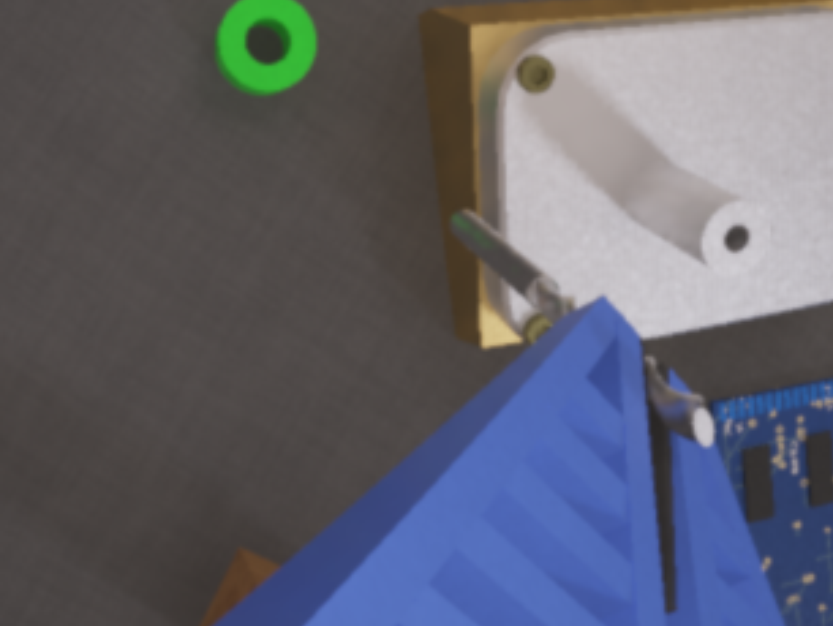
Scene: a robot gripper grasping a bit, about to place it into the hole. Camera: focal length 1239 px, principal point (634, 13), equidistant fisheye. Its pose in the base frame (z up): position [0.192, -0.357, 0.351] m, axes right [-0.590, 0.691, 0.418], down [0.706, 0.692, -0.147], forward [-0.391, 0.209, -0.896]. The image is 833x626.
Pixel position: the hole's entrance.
(736, 238)

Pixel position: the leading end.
(463, 223)

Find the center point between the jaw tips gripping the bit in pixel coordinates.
(634, 361)

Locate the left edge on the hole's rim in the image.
(723, 240)

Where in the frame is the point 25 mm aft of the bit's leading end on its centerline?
(536, 287)

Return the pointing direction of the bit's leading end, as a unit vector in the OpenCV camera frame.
[-0.41, -0.10, 0.90]

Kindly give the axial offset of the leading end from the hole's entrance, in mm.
6.4 mm

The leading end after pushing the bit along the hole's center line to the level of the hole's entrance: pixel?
(446, 208)

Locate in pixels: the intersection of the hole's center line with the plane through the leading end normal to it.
(761, 252)

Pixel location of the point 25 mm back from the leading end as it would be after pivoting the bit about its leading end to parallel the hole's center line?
(542, 292)

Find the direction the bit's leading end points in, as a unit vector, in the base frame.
[-0.18, -0.16, -0.97]

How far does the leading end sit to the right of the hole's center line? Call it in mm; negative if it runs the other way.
-40.9

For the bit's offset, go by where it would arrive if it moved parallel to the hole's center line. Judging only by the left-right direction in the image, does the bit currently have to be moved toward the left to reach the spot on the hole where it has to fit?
No

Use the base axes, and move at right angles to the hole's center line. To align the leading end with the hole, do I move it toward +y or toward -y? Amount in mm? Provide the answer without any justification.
+y, 34.3 mm

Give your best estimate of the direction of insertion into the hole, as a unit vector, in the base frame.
[-0.18, -0.20, -0.96]

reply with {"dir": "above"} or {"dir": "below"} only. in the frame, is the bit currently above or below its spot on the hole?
{"dir": "above"}

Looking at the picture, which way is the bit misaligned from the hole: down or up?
Up

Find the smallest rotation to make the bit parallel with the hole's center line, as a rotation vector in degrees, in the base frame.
[-2, 0, 0]

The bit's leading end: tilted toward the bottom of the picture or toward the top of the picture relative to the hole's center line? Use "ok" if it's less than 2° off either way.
ok
